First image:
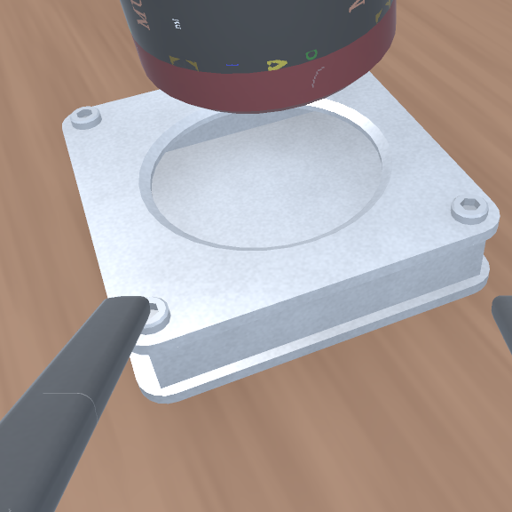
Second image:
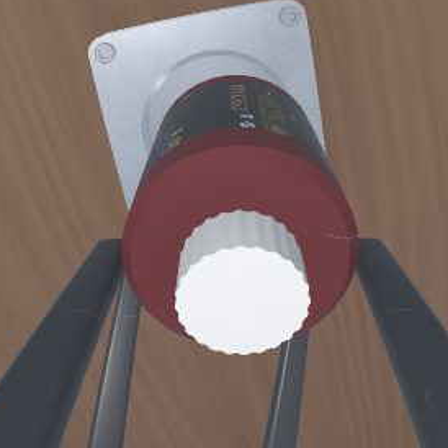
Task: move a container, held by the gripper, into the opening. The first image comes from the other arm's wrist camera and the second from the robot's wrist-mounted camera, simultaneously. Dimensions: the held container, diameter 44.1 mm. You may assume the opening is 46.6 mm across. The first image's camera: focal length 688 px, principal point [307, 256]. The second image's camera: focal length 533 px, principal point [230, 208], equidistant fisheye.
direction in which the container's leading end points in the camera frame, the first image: [0.11, 0.65, 0.76]

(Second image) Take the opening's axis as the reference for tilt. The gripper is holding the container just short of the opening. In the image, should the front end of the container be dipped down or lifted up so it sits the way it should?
down

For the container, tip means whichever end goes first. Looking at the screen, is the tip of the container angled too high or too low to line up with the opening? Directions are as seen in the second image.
Too high
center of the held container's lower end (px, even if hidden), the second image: [235, 150]
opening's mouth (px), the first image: [265, 162]
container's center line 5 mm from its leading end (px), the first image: [264, 14]

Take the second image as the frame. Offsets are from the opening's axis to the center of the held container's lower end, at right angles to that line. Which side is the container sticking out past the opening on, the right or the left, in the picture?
right

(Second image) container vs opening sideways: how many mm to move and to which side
3.1 mm, left

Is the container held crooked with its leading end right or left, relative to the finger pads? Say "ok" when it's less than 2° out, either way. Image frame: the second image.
ok
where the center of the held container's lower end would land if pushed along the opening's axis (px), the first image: [280, 160]
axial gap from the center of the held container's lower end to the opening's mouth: 25.8 mm
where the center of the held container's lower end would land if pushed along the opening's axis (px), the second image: [228, 127]
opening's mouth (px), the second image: [219, 127]
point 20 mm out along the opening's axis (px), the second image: [223, 144]
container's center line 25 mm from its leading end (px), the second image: [237, 187]
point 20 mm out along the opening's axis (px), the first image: [254, 72]
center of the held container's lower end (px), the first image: [268, 41]

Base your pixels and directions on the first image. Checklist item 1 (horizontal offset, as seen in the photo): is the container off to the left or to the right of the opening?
Right
